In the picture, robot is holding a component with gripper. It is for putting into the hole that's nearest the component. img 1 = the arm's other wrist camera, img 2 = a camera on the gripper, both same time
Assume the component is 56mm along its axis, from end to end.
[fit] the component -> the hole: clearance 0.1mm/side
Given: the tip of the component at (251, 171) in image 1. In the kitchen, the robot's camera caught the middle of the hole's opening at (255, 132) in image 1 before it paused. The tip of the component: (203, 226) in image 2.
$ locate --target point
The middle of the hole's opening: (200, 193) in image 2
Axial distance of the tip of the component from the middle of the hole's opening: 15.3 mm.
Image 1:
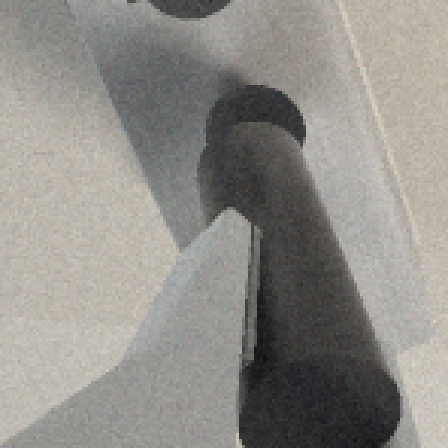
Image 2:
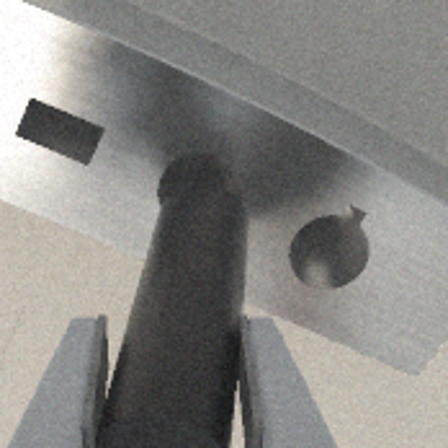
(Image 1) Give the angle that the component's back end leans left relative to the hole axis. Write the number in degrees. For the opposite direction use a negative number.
-9.2
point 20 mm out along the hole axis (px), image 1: (250, 185)
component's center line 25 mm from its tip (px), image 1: (275, 258)
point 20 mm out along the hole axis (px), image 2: (204, 237)
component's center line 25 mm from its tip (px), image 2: (187, 311)
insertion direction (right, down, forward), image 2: [0.00, -0.55, 0.83]
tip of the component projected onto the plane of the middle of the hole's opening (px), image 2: (200, 193)
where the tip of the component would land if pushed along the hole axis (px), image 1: (255, 132)
